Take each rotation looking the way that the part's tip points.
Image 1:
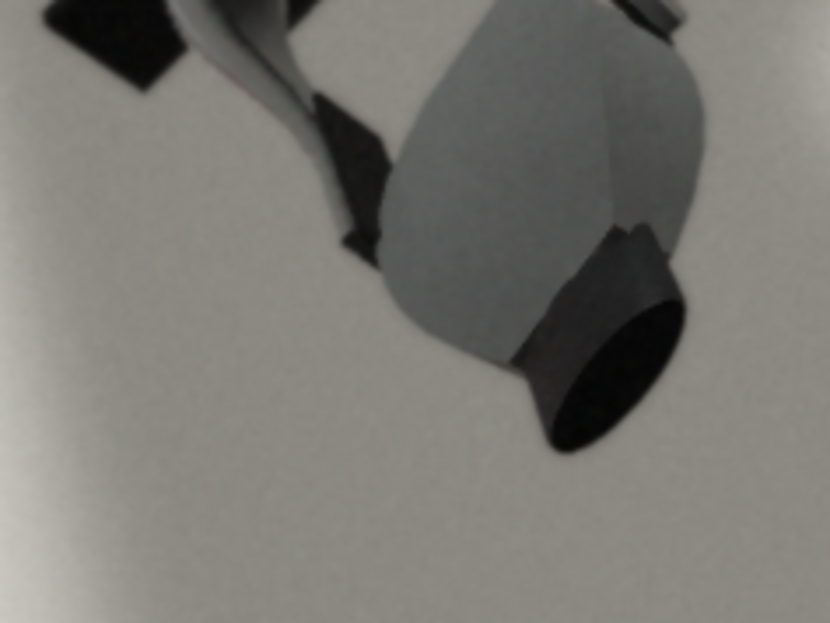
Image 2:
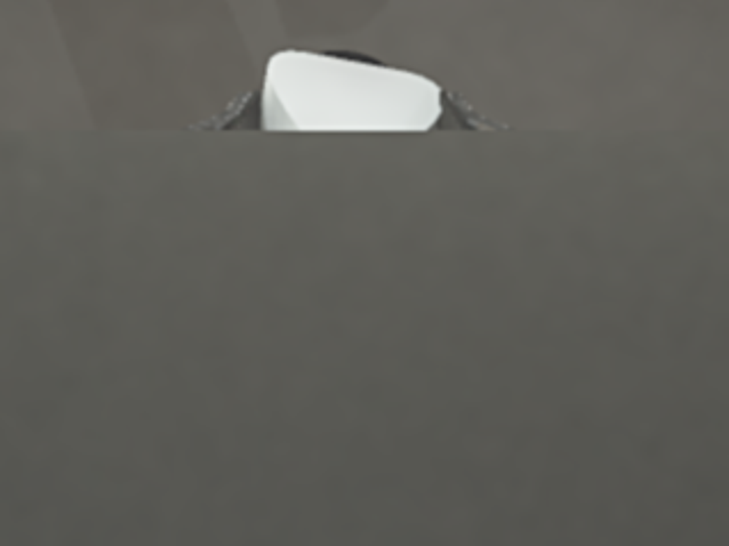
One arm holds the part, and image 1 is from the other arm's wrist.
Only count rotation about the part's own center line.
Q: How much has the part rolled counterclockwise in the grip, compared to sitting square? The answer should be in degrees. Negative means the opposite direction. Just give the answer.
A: -11
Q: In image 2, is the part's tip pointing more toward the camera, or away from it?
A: away
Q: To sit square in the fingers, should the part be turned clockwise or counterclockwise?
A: counterclockwise
